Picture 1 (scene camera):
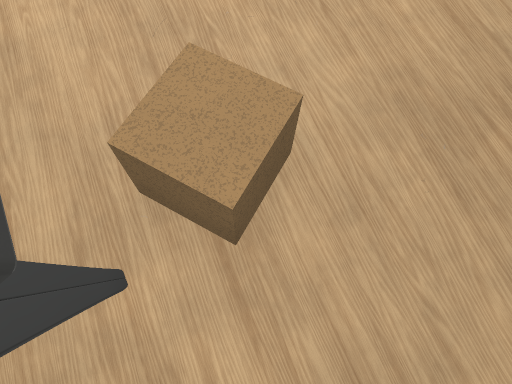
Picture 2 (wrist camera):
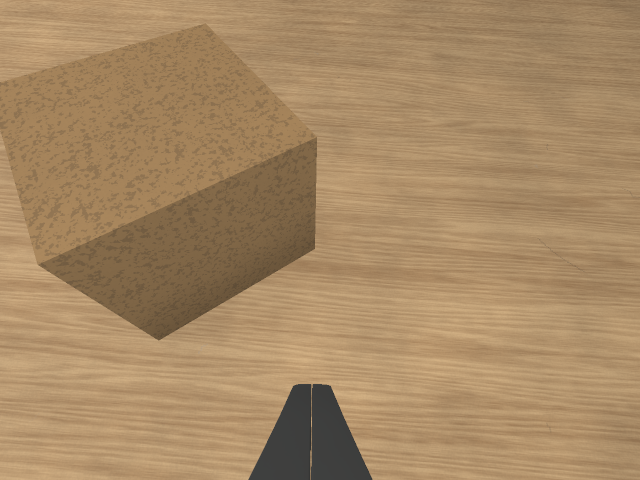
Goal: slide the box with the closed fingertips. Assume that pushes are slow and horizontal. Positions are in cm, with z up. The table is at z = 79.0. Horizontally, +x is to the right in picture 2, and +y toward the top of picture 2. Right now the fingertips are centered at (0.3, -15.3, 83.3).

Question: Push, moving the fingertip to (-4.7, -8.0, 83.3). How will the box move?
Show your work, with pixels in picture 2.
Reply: The push goes from (311, 390) to (205, 216).
In picture 2, it goes mostly up.
The center of mass is at (182, 182).
The push's line passes through the center of mass.
Pushing up, through the center of mass, slides it with almost no turn.
Answer: It slides along with almost no turn.

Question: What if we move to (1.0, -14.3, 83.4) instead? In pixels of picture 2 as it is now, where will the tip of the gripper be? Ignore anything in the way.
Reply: (330, 357)

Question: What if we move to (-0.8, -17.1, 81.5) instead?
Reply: (281, 448)
